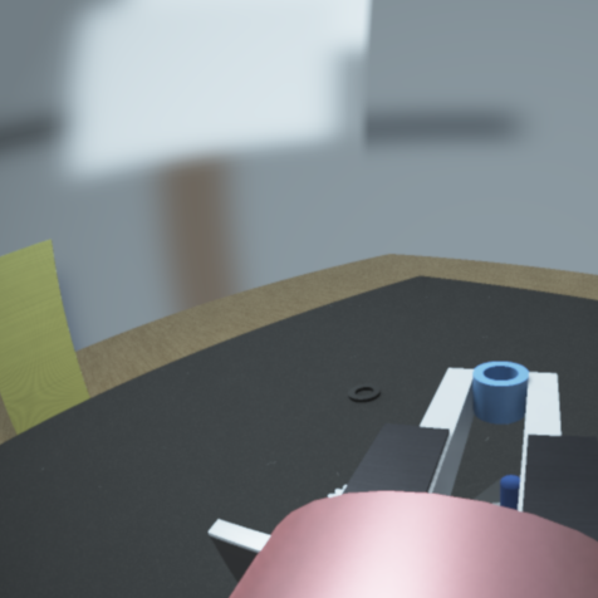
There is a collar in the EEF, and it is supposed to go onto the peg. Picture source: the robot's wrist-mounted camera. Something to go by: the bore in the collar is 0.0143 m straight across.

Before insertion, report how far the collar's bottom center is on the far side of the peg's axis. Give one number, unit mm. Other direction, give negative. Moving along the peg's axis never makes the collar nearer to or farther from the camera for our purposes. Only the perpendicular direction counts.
-2.7
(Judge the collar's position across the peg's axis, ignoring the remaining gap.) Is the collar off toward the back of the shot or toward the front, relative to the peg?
Toward the front
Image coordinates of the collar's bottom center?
[500, 410]
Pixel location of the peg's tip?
[511, 482]
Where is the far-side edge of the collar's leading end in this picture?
[500, 397]
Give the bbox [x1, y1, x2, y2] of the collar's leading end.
[473, 397, 527, 424]
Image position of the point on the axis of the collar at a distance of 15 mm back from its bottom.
[500, 377]
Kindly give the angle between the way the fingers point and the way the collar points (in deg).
90 deg
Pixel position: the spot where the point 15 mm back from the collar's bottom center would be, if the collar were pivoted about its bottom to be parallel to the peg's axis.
[500, 377]
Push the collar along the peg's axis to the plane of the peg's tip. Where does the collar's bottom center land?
[499, 485]
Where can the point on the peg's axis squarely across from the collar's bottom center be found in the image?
[513, 407]
